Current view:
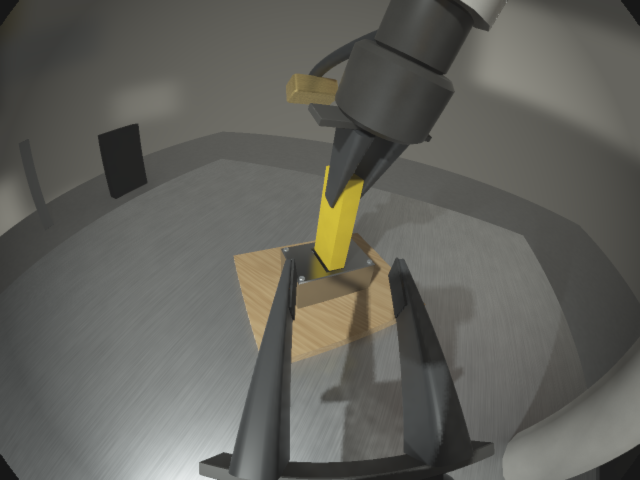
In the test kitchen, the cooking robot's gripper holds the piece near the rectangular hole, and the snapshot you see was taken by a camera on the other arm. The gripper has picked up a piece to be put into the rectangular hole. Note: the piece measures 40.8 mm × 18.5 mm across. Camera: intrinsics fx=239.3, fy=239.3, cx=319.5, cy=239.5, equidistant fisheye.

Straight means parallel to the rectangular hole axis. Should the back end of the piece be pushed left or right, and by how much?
Left, 2°
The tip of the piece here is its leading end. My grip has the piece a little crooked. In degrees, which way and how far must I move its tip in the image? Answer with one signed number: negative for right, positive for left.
-2°
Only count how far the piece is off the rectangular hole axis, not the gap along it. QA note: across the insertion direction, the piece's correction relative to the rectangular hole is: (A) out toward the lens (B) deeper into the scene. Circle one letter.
B
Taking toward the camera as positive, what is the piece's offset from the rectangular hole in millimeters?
3.0 mm
